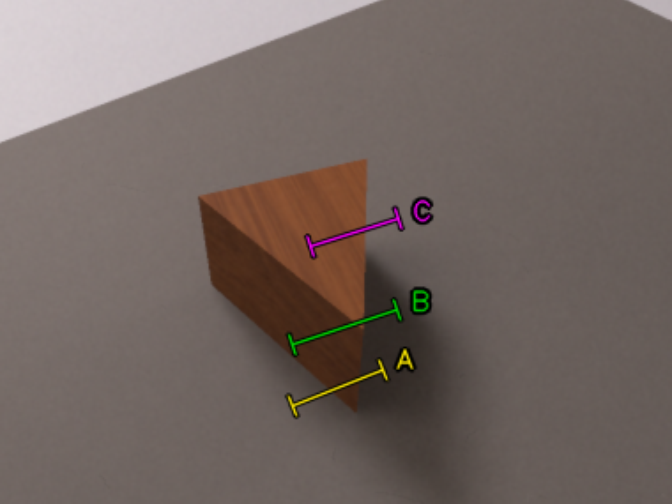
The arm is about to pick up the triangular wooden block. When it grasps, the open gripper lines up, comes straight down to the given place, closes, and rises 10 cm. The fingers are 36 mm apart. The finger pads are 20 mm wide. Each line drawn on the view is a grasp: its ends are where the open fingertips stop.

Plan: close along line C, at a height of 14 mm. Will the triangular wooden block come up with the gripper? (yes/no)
no
